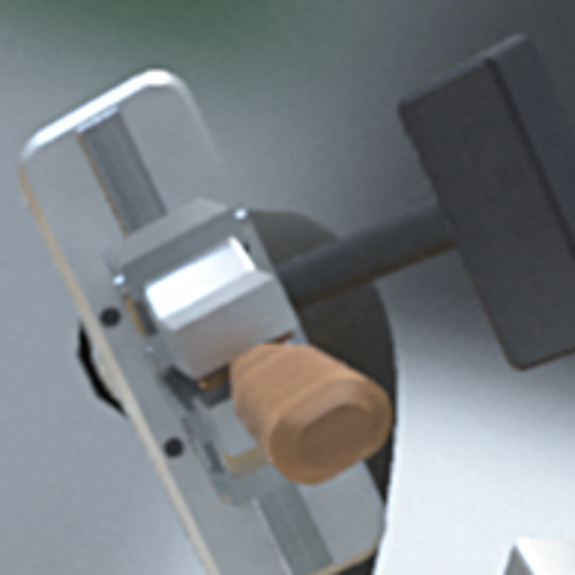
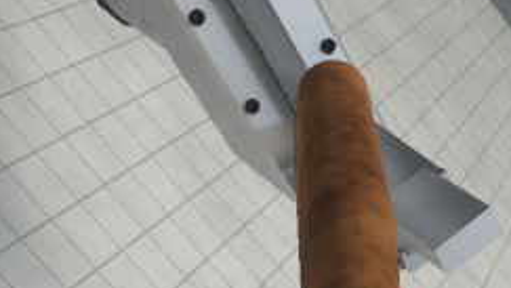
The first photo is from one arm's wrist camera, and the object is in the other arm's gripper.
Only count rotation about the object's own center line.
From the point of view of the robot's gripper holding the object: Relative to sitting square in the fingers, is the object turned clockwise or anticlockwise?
Clockwise
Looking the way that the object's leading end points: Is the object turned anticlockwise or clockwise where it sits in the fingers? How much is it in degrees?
6 degrees clockwise
